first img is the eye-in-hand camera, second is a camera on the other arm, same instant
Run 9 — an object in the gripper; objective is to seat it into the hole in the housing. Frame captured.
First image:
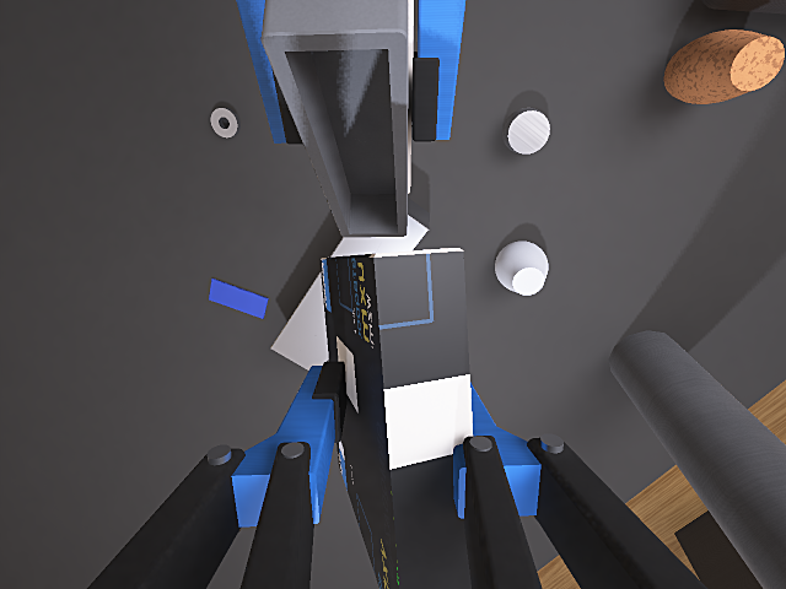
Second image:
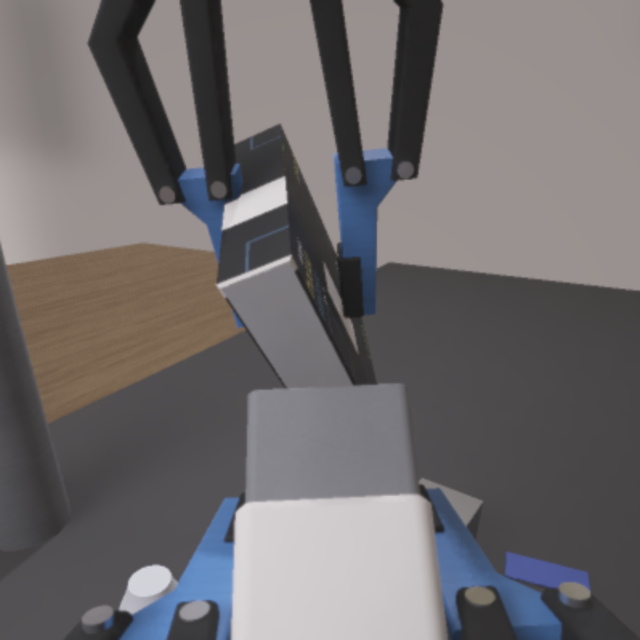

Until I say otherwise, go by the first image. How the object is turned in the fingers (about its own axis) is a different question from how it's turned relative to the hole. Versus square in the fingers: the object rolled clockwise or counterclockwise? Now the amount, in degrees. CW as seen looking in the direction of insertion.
16° clockwise
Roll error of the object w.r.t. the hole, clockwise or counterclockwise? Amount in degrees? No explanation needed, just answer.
19° clockwise
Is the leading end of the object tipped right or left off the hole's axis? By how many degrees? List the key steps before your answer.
Leading end at [367, 254]
50 mm back along its center line: [379, 406]
If it were straight, that would be at [364, 420]
The difference has a component of 16.6 px right
At about 3.27 px/mm, that's 16.6 / 3.27 = 5.1 mm
Its tail end leans asin(5.1 / 50) = 6° that way, so its leading end points left
So: 6° left
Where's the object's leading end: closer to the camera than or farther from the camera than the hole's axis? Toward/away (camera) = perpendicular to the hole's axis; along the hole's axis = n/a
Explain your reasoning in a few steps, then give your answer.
The first image: leading end at [367, 254], hole at [361, 175]
The second image: leading end at [322, 390], hole at [331, 460]
Let g be the gap along the axis, d the offset away from the first image's camera, and s the offset to the right in the first image
s ≈ 2.5 mm
In the first image it looks 23.7 mm out along the axis: 0.85 g + 0.52 d - 0.01 s = 23.7
In the second image it looks 20.8 mm out along the axis: 0.96 g - 0.26 d - 0.03 s = 20.8
Solving: g = 23.6 mm, d = 7.0 mm
So: Farther
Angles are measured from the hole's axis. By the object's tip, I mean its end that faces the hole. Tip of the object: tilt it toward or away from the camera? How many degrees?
Away, 20°
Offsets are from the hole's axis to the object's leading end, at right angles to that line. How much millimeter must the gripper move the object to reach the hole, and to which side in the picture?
2.5 mm to the left
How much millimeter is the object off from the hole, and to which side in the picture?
2.5 mm to the right
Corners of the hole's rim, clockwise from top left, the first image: [284, 51], [388, 48], [398, 233], [349, 234]
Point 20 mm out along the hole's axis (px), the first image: [360, 234]
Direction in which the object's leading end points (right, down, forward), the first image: [-0.07, -0.99, -0.11]
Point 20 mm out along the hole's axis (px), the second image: [328, 391]
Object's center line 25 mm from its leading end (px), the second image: [316, 337]
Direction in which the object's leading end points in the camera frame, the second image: [0.10, 0.70, -0.70]
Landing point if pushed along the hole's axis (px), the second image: [325, 468]
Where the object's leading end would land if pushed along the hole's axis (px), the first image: [369, 187]
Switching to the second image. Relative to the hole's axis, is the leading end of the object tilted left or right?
Right
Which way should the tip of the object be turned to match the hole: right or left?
Left
